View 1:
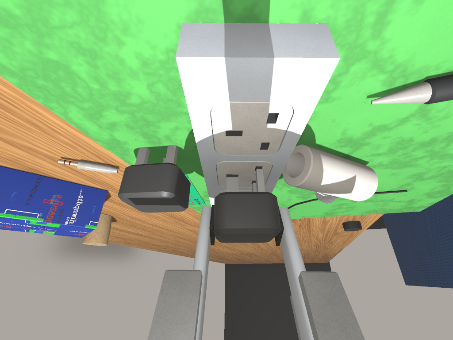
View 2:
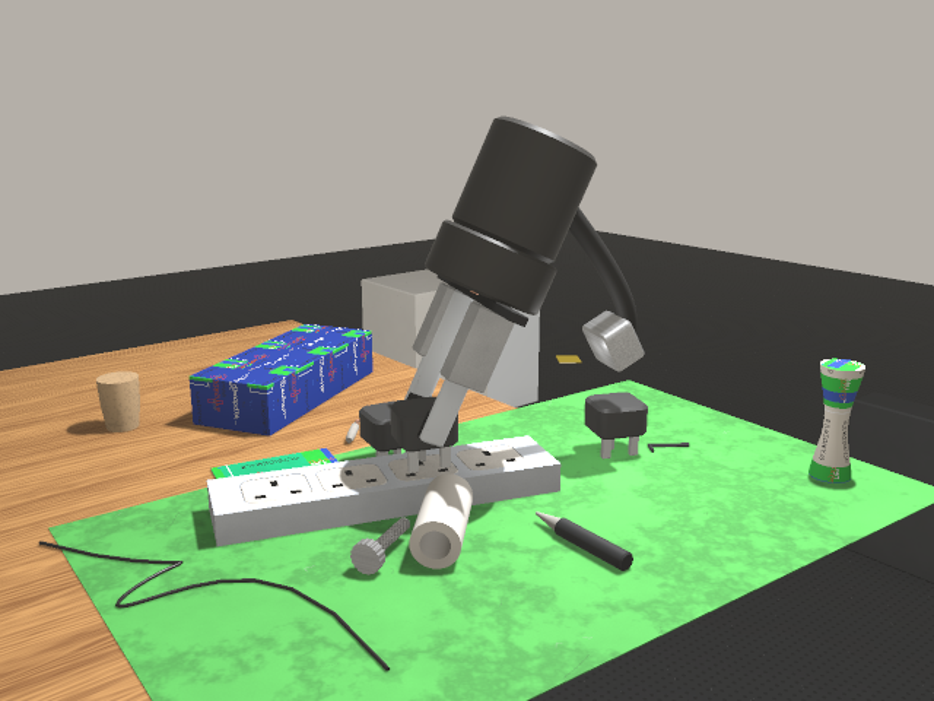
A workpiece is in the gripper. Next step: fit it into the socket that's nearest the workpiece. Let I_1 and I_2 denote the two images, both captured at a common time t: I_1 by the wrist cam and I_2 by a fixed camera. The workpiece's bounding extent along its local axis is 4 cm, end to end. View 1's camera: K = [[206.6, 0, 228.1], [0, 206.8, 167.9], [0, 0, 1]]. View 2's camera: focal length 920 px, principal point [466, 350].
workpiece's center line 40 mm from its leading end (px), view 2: [423, 407]
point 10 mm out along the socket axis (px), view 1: [243, 189]
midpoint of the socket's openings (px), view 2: [422, 467]
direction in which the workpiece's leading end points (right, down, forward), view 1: [0.00, -0.89, 0.46]
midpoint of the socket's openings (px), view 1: [242, 176]
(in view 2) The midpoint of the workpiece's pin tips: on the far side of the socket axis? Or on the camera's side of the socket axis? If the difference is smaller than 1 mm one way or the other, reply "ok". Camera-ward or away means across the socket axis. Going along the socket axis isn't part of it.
ok
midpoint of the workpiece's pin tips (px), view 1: [243, 177]
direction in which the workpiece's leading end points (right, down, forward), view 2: [0.00, 0.96, 0.29]
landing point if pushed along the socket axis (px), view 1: [243, 175]
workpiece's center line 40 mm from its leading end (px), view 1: [245, 238]
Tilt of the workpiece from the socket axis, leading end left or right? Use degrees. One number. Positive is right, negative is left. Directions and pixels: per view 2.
0
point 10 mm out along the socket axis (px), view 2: [422, 453]
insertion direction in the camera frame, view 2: [0.00, 0.96, 0.28]
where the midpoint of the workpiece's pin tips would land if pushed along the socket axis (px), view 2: [425, 466]
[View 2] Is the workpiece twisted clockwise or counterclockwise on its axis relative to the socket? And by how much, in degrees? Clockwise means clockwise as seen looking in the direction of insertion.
0 degrees
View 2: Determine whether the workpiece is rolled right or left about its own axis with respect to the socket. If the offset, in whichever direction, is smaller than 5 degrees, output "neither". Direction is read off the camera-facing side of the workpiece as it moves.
neither
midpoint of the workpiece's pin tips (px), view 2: [424, 463]
